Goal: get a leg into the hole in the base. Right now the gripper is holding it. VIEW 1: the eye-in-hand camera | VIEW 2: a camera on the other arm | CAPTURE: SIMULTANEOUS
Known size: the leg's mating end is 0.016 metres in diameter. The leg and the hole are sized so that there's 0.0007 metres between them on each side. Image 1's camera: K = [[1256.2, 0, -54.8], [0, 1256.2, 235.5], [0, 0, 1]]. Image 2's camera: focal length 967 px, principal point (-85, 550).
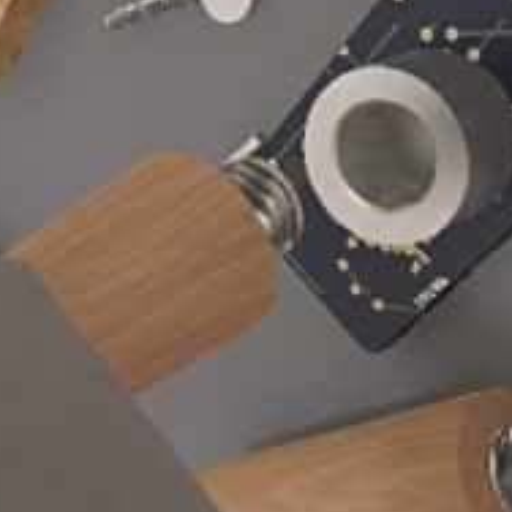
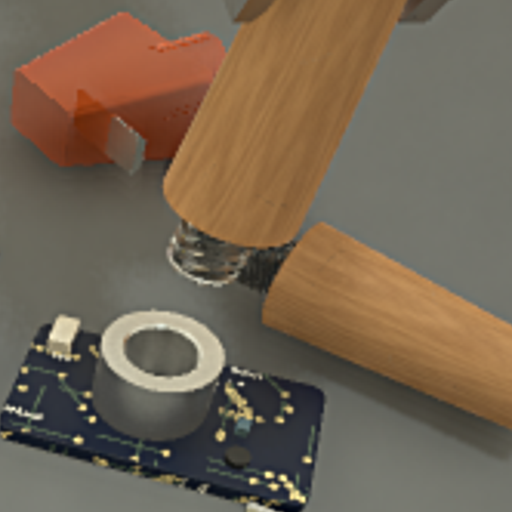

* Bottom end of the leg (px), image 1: (262, 203)
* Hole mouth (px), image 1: (381, 157)
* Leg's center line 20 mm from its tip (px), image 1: (170, 260)
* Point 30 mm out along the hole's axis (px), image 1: (264, 207)
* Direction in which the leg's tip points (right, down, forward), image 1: [0.77, -0.41, 0.49]
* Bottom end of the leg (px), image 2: (201, 265)
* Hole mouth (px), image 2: (162, 349)
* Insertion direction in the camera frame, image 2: [-0.01, 0.61, 0.79]
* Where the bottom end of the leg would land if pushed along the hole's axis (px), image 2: (174, 358)
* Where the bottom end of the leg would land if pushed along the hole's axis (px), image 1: (361, 161)
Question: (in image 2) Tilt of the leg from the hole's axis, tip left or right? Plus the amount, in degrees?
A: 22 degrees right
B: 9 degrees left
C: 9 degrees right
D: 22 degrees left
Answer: B
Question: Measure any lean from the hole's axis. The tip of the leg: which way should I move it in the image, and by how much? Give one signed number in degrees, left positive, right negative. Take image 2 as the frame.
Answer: -9°
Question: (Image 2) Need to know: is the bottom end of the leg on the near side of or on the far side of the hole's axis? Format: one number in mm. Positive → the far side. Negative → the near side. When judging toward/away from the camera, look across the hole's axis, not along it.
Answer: -2.1
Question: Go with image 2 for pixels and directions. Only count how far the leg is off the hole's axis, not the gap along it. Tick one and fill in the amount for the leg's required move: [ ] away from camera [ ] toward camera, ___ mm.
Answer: Away from camera, 2.1 mm
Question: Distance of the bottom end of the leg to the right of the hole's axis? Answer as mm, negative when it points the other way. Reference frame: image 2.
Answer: 3.2
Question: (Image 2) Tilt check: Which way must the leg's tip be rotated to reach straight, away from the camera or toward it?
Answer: The tip must be rotated 4° away from the camera.
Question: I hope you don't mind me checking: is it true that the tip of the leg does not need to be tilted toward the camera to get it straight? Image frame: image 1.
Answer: Yes
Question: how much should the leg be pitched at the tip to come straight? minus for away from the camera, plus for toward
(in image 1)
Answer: -7°
